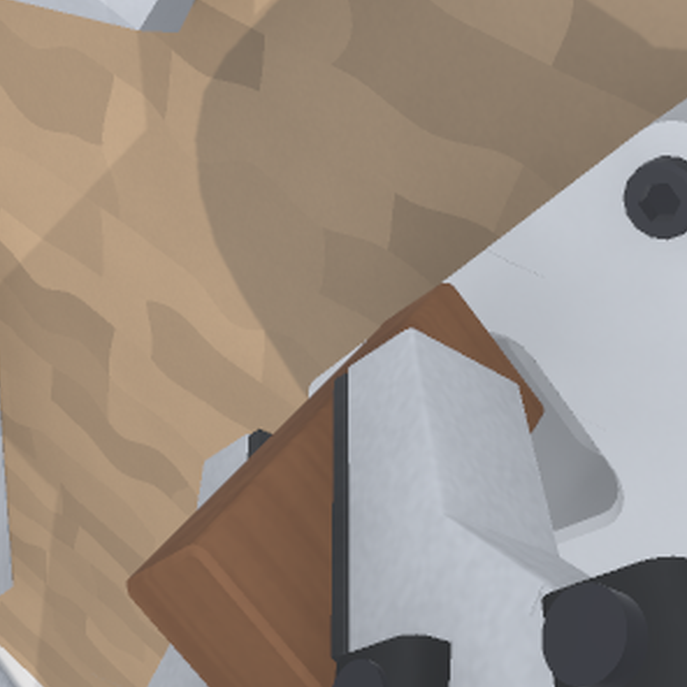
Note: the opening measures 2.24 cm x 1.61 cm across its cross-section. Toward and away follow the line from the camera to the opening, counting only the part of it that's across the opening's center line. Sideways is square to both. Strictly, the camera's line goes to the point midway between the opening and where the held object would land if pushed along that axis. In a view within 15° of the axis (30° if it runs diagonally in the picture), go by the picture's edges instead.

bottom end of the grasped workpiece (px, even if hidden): (464, 366)
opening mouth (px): (512, 444)
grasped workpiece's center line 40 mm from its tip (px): (235, 655)
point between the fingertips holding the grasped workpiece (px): (350, 427)
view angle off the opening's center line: 44°
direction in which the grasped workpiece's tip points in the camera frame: [0.45, -0.51, 0.73]
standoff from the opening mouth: 7.9 mm
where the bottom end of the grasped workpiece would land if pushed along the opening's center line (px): (506, 330)
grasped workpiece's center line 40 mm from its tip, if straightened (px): (151, 629)
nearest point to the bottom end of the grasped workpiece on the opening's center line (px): (473, 483)
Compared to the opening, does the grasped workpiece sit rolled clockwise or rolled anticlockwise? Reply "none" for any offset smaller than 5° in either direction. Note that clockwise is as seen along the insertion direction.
none
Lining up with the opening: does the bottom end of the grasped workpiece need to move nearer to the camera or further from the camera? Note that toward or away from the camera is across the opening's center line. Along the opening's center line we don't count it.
further
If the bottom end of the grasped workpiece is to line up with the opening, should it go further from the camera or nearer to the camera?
further
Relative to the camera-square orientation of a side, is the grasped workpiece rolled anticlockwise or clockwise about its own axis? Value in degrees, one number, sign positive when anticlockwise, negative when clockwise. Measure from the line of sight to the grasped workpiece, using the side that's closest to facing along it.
-18
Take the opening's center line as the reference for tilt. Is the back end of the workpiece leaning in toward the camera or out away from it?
toward
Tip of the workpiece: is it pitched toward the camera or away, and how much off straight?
Away, 8°
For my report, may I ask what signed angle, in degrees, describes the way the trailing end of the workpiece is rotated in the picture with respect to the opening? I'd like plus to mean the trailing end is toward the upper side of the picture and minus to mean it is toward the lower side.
-7°
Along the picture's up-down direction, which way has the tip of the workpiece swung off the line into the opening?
Upward
